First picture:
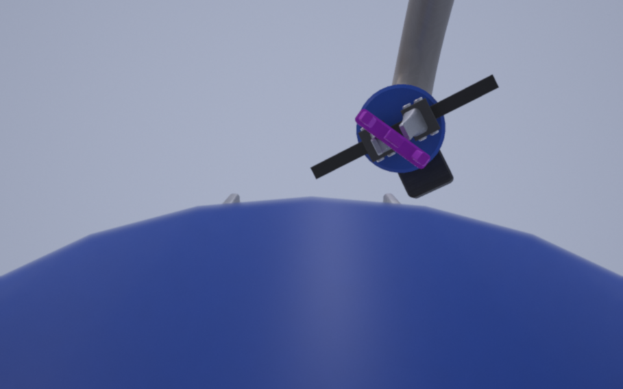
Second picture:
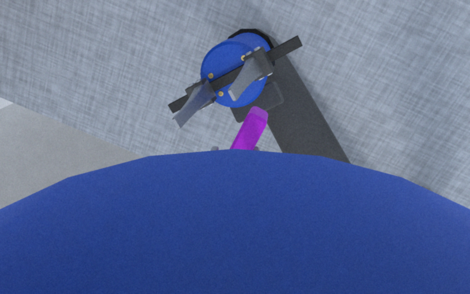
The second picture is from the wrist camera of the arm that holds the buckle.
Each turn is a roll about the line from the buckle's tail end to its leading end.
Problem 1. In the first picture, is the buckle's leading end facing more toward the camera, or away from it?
toward

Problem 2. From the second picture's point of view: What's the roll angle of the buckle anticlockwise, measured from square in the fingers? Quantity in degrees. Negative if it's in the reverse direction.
-26.9

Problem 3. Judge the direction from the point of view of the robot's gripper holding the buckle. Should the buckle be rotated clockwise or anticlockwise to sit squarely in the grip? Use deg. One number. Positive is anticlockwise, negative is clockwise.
26.9

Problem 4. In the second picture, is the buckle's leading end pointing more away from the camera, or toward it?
away
